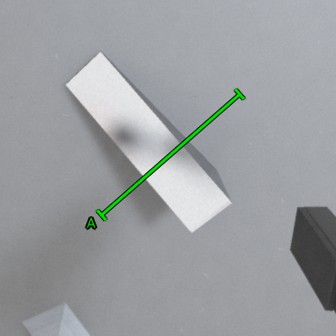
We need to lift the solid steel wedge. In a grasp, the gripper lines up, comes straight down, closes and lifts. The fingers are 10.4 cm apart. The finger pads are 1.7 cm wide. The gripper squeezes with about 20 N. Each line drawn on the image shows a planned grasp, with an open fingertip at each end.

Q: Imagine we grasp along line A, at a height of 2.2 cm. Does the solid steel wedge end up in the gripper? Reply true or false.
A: true
